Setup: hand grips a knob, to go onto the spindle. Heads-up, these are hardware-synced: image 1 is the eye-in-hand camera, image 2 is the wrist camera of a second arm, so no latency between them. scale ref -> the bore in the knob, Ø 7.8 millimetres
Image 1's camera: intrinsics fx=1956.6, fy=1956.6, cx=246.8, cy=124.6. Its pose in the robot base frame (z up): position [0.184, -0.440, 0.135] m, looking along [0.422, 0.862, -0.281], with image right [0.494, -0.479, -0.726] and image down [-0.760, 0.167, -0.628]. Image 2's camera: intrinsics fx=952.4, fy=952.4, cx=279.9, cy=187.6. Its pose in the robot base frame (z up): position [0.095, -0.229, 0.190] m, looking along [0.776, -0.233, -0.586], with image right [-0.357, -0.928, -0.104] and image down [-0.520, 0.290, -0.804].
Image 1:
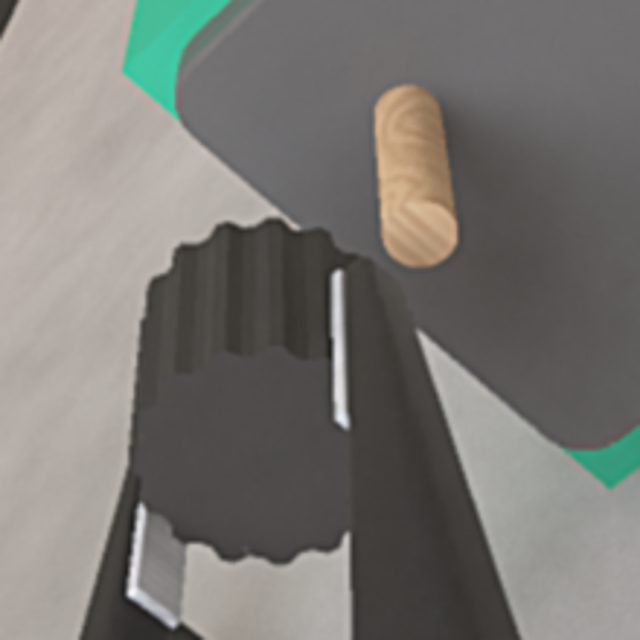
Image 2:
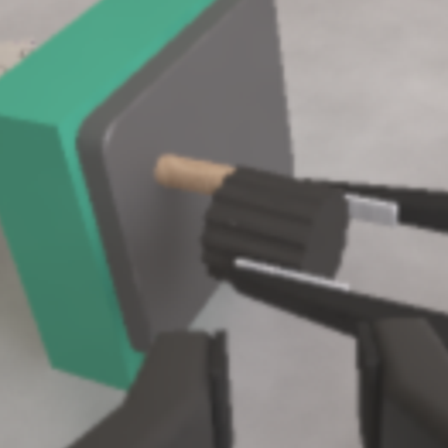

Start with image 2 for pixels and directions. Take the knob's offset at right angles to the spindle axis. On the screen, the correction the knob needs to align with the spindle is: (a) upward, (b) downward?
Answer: (a) upward
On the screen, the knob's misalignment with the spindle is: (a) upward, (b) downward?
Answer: (b) downward
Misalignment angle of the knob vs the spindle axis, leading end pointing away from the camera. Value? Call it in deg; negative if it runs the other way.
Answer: -1
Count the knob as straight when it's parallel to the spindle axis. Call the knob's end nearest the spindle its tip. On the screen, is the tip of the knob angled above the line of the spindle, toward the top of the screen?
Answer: Yes
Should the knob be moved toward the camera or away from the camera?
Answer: away from the camera
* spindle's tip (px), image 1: [420, 234]
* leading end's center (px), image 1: [264, 322]
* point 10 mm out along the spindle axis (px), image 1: [425, 285]
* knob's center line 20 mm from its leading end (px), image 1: [264, 442]
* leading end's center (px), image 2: [230, 222]
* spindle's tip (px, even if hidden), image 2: [266, 190]
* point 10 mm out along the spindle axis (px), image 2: [305, 197]
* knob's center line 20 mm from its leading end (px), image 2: [314, 244]
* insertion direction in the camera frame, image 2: [-0.90, -0.18, 0.40]
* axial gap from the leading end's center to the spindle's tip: 1 mm
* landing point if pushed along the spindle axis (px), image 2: [227, 221]
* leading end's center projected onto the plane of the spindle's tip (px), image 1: [264, 318]
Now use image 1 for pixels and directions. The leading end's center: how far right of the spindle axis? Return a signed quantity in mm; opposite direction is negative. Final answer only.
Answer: -16
